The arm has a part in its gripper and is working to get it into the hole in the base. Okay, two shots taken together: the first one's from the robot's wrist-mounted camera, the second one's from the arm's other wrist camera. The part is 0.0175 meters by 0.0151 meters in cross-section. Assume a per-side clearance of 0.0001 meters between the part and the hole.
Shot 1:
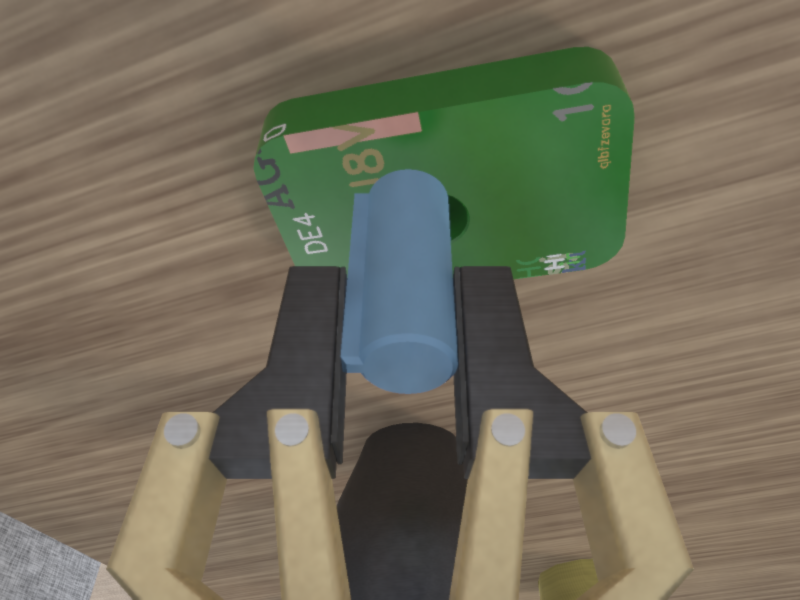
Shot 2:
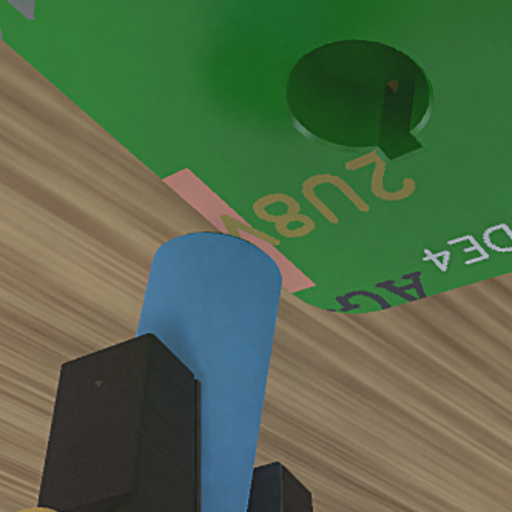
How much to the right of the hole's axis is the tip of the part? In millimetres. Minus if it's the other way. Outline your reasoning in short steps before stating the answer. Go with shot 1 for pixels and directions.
Leading end at (408, 199), hole at (433, 221)
Gap along the axis ≈ 14.2 mm
Pushed straight in, it lands at (407, 154)
Its miss has a component of 23.8 px to the left
Scale that way ≈ 4.66 px/mm
Offset = 23.8 / 4.66 = 5.1 mm
=> -5.1

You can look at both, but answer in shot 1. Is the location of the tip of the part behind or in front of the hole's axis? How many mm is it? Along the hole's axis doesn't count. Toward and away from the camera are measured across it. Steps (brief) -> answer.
Shot 1: leading end at (408, 199), hole at (433, 221)
Shot 2: leading end at (217, 268), hole at (356, 100)
Let g be the gap along the axis, d the offset away from shot 1's camera, and s the offset to the right in shot 1
s ≈ -5.1 mm
In shot 1 it looks -4.5 mm out along the axis: 0.66 g + 0.75 d + 0.02 s = -4.5
In shot 2 it looks 19.8 mm out along the axis: 0.71 g - 0.36 d - 0.6 s = 19.8
Solving: g = 14.2 mm, d = -18.4 mm
=> In front, 18.4 mm

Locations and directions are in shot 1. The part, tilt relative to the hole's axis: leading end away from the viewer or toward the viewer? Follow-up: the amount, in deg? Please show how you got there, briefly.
If it were straight, the part would be seen about 39° from end-on
It's seen about 40° from end-on
Its tail end leans 40 - 39 = 1° away from the viewer, so its leading end points toward the viewer
=> Toward, 1°

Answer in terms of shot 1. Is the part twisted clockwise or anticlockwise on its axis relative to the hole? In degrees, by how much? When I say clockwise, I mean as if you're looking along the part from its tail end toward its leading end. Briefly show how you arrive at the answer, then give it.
Across its leading end, its midline runs from (366, 198) to (449, 199)
Matched to the hole, that would run from (367, 205) to (449, 192)
So it's rolled about 11° clockwise
=> Clockwise, 11°

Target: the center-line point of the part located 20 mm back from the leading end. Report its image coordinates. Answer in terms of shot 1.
(407, 275)

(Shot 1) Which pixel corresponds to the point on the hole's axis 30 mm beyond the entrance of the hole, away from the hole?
(438, 323)

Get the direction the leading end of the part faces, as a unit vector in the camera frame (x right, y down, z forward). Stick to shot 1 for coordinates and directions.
[0.01, -0.75, 0.66]

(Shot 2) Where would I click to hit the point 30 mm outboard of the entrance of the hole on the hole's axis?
(320, 336)

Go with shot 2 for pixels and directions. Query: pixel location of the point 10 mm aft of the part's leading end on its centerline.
(204, 342)

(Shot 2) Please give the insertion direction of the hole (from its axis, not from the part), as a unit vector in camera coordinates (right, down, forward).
[0.18, -0.90, 0.41]

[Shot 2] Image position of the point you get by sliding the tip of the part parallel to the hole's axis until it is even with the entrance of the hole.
(237, 172)

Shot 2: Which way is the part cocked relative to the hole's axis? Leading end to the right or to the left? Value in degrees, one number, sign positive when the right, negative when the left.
-1
